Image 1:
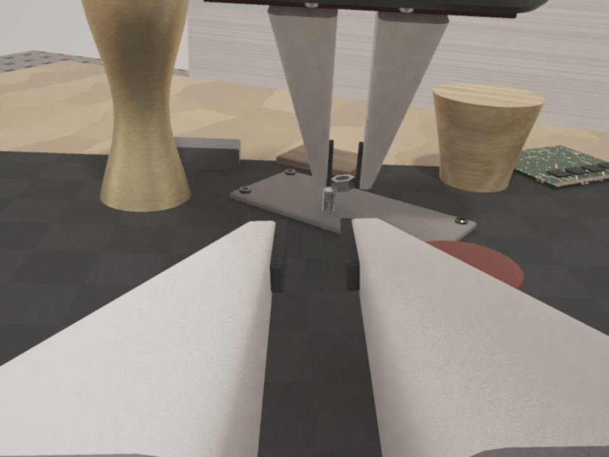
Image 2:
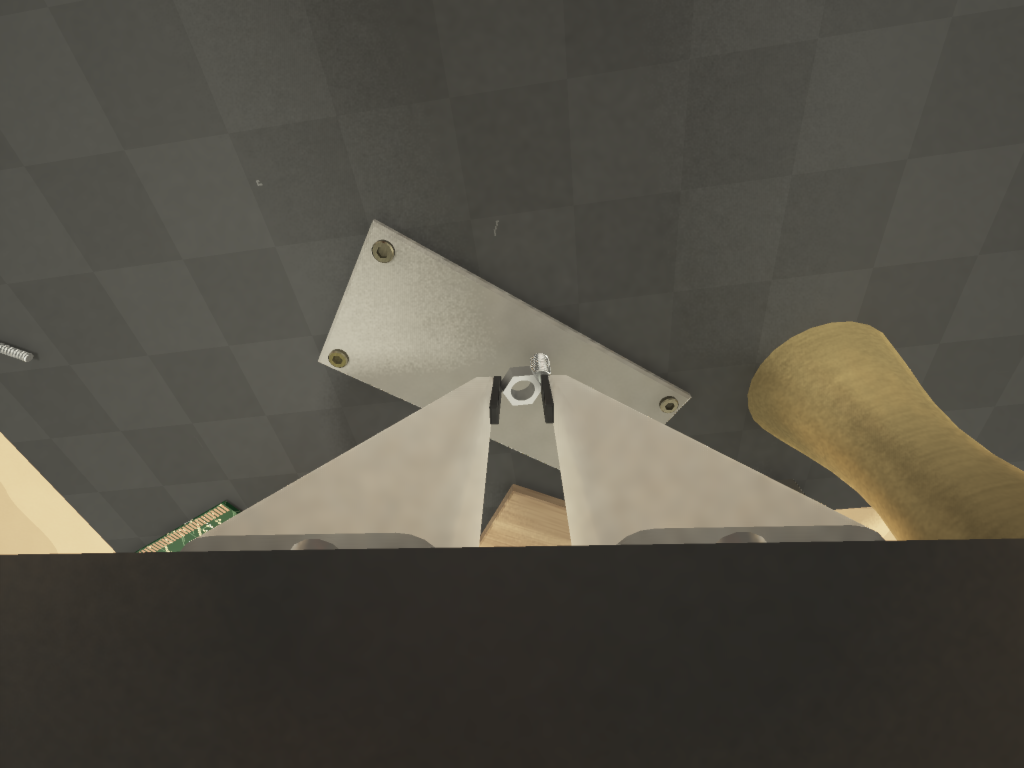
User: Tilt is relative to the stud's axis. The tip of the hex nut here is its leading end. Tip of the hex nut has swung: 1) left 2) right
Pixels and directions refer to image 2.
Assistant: 1
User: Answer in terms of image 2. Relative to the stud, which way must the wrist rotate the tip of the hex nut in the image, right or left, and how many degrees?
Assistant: Right, 10.0 degrees
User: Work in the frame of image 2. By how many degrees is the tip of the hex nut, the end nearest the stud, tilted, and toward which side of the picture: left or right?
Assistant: 10.0° to the left
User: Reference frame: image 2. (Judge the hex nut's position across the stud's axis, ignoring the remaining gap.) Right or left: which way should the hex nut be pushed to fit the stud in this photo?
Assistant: It should be pushed to the right.
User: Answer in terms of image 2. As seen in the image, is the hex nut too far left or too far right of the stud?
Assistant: Too far left
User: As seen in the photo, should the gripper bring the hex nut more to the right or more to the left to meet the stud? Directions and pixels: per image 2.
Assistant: It should bring it more to the right.
